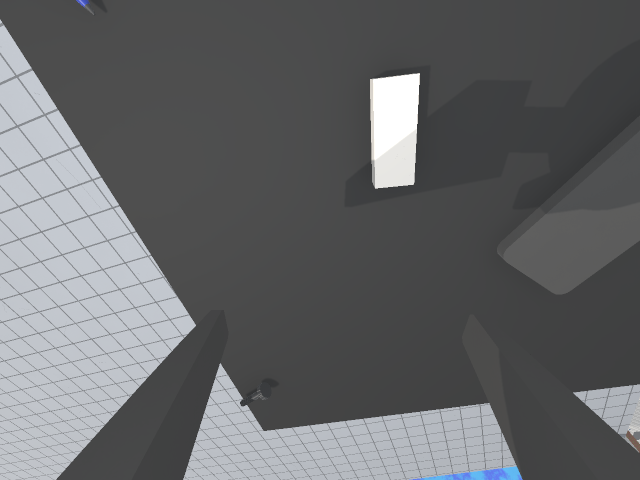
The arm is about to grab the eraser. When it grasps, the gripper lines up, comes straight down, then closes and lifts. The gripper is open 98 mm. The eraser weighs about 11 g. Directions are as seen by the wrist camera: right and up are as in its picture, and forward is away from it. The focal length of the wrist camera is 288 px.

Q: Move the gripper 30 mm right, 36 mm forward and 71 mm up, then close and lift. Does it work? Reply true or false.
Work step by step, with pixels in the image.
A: Open fingertips: (304, 170) and (487, 173)
Their height above the table: 17 mm
Way in: clear.
Between the pads: nothing. They close 5 mm short of it.
Answer: false
